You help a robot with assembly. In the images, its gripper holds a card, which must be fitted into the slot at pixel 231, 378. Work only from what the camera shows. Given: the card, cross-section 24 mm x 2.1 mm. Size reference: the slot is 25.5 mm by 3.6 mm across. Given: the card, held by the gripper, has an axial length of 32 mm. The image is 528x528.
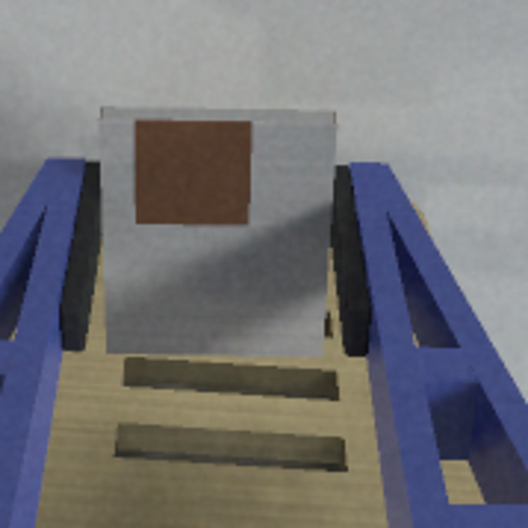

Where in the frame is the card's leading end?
(214, 347)
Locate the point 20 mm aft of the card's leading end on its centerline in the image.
(216, 207)
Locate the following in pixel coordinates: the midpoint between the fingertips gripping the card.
(217, 180)
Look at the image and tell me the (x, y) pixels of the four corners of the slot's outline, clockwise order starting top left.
(124, 356), (336, 370), (340, 401), (121, 386)
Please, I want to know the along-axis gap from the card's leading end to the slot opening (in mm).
8.7
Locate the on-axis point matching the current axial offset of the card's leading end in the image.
(237, 323)
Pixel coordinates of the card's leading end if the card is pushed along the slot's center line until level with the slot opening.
(208, 403)
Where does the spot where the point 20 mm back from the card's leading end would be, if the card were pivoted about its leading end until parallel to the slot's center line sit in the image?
(229, 207)
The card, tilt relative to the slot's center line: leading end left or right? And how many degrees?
4° right
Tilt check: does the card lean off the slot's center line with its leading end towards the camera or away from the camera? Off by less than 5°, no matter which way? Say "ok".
ok
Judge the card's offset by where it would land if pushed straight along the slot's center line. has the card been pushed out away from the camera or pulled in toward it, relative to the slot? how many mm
pulled in toward the camera, 3.3 mm
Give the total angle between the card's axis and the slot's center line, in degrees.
4
